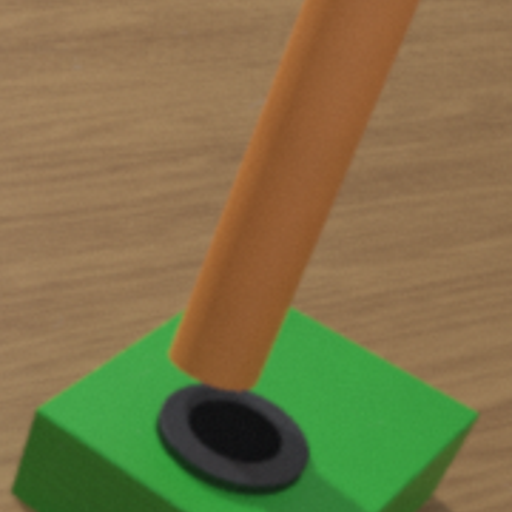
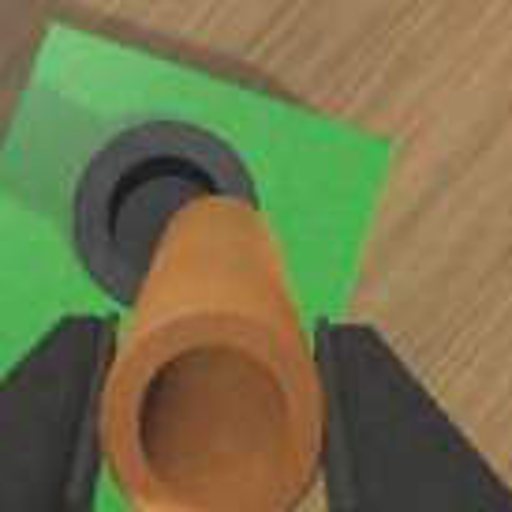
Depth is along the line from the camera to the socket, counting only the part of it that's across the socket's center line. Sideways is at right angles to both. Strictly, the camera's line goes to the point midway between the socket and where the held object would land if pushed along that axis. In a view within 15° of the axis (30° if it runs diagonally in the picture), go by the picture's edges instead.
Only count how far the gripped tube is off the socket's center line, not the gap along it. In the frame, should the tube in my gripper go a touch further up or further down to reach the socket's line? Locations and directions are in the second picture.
up
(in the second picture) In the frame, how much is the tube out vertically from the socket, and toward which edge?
7.1 mm, toward the bottom edge
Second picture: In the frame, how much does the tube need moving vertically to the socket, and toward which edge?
7.1 mm, toward the top edge
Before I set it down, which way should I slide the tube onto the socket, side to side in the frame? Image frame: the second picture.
Left
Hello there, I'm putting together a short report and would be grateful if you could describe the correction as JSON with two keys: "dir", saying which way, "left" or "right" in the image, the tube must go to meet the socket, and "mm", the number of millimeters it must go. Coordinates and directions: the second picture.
{"dir": "left", "mm": 8.3}
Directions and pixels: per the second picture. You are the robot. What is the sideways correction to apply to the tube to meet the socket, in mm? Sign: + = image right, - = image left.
-8.3 mm
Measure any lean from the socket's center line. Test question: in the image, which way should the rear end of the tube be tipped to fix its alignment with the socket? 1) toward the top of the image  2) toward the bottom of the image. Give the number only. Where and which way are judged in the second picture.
1
